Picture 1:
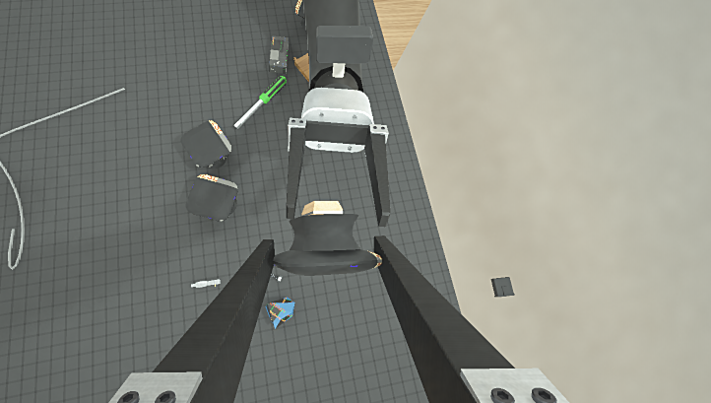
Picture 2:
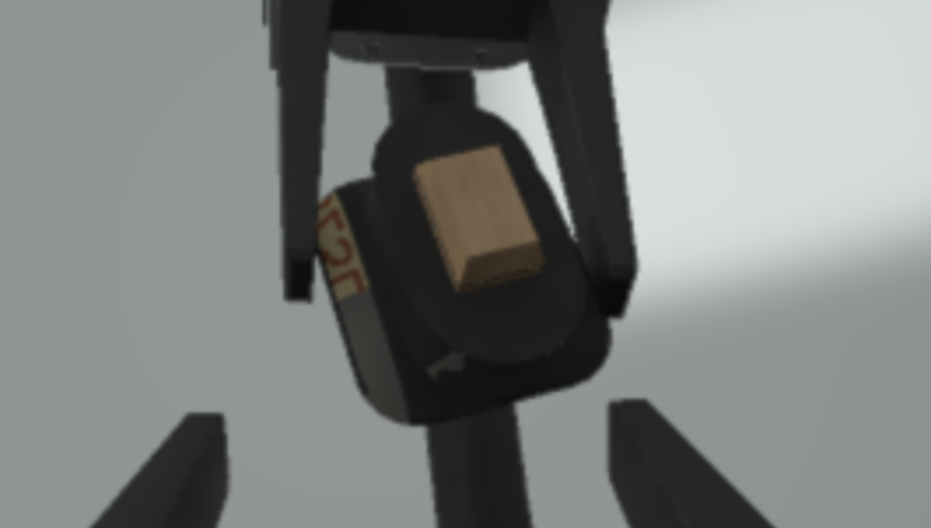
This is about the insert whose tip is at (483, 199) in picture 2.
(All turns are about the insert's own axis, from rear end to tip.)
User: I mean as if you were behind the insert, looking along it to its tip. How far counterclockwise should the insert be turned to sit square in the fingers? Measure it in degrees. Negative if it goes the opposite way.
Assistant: 18.4
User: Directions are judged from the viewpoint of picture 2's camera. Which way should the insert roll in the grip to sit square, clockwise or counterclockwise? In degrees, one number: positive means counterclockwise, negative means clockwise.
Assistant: -18.4
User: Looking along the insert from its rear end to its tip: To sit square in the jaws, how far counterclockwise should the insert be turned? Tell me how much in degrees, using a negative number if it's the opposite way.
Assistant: 18.4
